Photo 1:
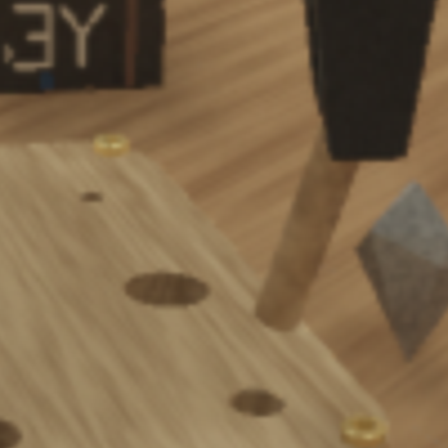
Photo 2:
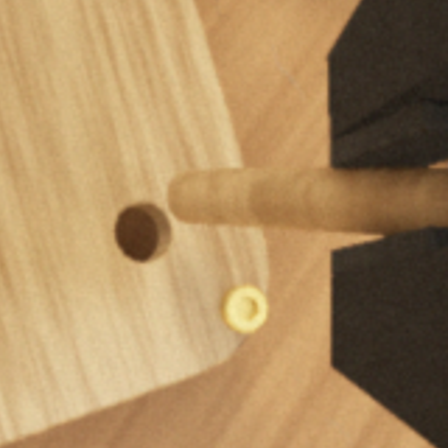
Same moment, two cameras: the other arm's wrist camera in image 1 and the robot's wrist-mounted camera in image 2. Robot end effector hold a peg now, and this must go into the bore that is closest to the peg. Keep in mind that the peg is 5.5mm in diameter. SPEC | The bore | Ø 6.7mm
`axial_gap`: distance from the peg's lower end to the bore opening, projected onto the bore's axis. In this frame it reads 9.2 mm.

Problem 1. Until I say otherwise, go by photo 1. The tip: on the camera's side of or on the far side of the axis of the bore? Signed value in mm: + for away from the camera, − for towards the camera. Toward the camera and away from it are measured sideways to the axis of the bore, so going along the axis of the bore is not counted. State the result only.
+3.0
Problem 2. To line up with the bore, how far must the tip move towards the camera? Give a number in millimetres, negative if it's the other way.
+3.0
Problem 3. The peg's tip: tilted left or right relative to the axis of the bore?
Left
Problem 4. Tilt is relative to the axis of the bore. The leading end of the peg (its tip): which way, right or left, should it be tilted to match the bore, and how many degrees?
Right, 15°
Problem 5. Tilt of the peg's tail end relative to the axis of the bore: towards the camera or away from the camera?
Towards
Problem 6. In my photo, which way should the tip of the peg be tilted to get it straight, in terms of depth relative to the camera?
Toward the camera
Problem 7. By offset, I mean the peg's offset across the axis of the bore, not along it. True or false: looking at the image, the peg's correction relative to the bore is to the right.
False
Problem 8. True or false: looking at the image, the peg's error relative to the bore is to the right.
True
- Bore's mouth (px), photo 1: [257, 401]
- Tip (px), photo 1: [275, 317]
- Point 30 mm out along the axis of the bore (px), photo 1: [275, 145]
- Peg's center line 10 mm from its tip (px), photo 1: [304, 241]
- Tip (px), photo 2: [189, 196]
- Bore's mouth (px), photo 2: [144, 232]
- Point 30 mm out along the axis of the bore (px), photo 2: [262, 198]
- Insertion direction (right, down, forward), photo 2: [-0.37, -0.03, 0.93]
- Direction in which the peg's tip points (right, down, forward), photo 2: [-0.58, -0.15, 0.80]
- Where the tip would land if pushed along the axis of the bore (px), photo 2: [159, 207]
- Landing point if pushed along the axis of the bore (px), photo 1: [270, 391]
